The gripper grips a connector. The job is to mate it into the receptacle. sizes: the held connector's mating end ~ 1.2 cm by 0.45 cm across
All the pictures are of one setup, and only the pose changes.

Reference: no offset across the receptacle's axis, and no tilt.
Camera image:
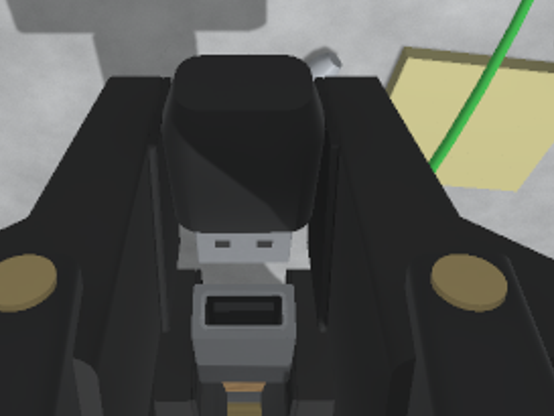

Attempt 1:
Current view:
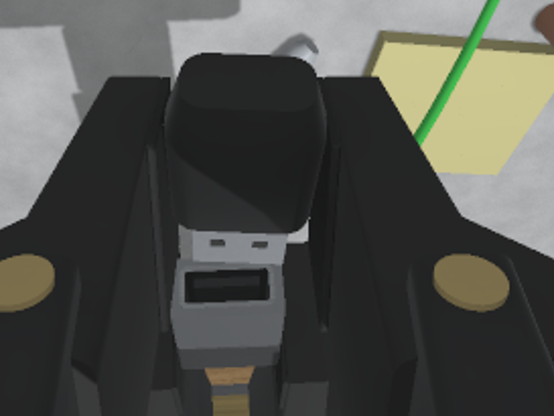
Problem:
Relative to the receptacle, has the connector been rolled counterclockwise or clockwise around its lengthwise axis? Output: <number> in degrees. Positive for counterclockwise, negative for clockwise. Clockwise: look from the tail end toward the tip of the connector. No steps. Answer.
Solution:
-4
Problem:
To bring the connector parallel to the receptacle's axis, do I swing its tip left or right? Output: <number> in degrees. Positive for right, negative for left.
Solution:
2
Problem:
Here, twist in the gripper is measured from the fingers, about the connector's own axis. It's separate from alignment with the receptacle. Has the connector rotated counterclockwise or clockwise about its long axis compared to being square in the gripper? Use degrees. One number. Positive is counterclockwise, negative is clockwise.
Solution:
-2
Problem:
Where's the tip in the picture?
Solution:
(238, 247)
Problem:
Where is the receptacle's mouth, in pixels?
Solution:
(226, 285)

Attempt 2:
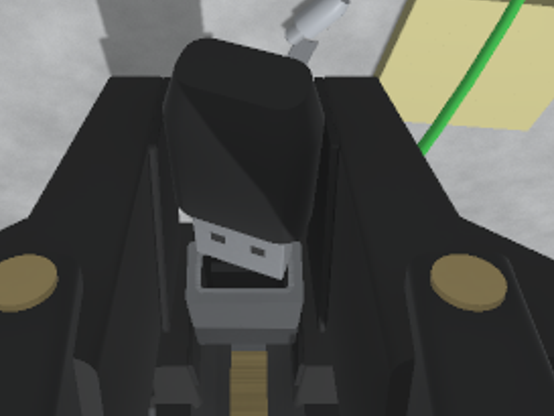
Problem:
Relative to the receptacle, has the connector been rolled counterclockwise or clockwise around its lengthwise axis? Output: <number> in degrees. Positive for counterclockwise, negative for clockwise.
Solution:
-20
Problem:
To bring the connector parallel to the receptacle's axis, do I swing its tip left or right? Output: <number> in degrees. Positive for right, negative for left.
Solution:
1
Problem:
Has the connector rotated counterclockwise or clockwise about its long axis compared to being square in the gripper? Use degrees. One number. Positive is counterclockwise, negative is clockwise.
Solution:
-20
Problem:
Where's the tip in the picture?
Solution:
(243, 251)
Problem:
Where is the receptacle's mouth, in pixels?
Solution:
(244, 271)

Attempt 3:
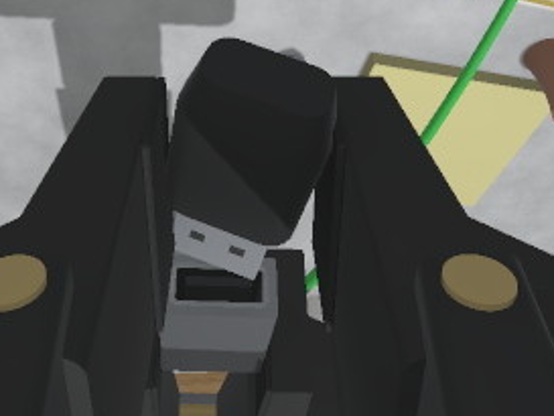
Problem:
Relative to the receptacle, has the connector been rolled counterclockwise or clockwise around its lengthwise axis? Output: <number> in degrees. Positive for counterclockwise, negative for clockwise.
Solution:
-18
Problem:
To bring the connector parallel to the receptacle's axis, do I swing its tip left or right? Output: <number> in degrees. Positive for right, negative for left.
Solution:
5
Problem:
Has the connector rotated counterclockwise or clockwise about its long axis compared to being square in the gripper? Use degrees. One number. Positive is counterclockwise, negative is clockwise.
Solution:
-18
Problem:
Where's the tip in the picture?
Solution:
(216, 250)
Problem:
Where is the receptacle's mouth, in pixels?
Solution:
(219, 285)

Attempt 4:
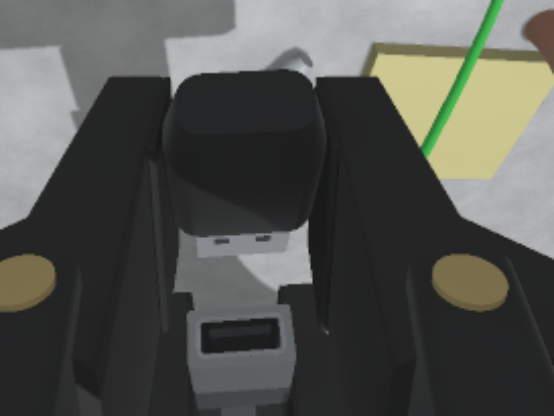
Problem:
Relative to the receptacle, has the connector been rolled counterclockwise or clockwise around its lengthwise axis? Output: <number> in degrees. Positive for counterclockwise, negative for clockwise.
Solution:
0
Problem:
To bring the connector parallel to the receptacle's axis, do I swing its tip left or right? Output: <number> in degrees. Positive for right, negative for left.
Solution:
1
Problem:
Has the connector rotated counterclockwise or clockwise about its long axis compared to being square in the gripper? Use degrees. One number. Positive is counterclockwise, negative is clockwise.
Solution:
4
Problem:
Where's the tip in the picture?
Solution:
(240, 239)
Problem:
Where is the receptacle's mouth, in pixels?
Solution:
(240, 335)

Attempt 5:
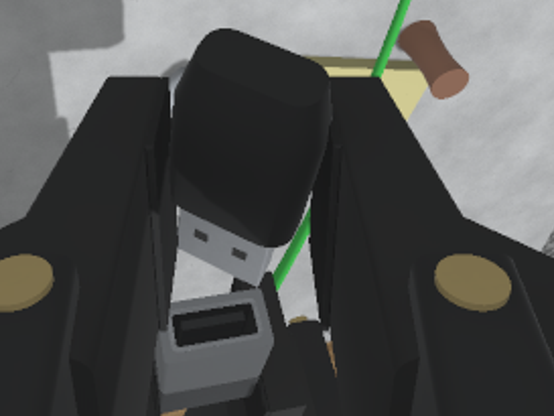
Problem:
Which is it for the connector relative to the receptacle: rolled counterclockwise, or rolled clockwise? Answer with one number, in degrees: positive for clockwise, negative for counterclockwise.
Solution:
38
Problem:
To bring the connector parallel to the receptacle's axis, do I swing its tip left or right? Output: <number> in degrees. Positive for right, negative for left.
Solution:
-1
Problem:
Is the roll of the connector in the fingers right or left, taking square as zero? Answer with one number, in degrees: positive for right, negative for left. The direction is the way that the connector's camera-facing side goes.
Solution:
-25
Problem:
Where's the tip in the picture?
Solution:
(223, 254)
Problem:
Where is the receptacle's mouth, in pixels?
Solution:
(215, 324)
